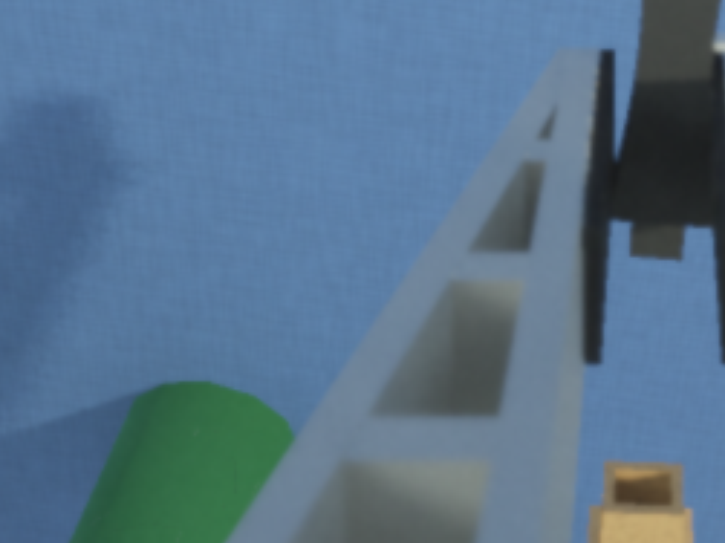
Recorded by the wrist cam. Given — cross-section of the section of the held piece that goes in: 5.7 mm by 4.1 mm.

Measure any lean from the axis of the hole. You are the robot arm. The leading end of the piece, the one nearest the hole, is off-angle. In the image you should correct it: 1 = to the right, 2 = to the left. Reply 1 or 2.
1
